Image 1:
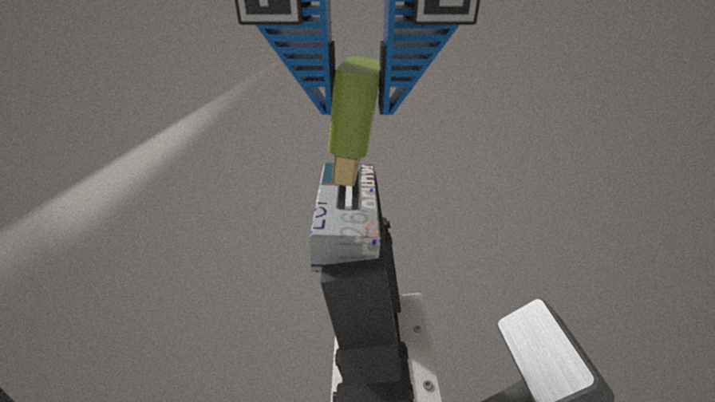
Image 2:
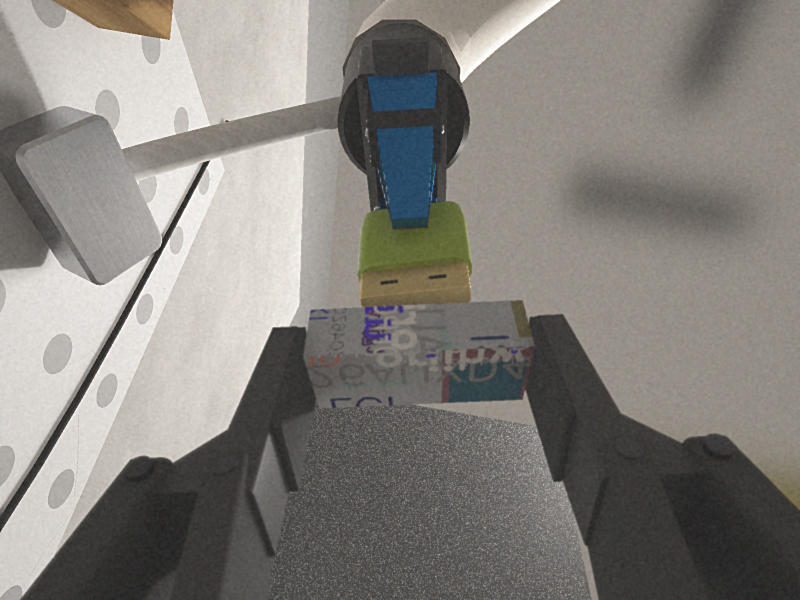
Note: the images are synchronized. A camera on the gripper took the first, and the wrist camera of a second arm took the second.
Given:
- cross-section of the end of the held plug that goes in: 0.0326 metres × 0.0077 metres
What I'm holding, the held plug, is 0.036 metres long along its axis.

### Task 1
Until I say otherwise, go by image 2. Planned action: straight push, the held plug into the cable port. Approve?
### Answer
No. Tilt the held plug's rear end 5° away from the camera, pivoting on its leading end. Roll it 6° counterclockwise, as seen from its rear end. Shift the held plug 4.9 mm right. Then slide it straight in.
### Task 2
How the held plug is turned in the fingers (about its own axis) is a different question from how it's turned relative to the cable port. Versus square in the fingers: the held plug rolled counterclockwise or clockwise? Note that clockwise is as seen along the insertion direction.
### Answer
clockwise
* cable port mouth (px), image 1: x=349, y=187
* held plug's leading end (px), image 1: x=348, y=165
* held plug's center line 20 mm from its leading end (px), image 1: x=355, y=112
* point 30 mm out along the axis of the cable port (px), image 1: x=351, y=114
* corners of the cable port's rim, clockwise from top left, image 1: x=340, y=168, x=359, y=169, x=359, y=210, x=336, y=209
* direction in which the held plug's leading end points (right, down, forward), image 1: [-0.13, 0.85, 0.51]
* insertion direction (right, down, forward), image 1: [-0.04, 0.85, 0.53]
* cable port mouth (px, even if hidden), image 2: x=434, y=329
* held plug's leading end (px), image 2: x=415, y=300
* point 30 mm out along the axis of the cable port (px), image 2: x=428, y=258
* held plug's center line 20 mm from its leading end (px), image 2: x=413, y=252
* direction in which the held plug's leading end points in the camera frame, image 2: [0.01, 0.77, -0.64]
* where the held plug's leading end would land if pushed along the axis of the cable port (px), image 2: x=417, y=331
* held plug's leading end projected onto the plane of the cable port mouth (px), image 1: x=347, y=193
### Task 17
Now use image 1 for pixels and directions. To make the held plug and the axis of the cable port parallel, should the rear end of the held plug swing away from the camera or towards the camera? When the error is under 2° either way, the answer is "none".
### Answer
none
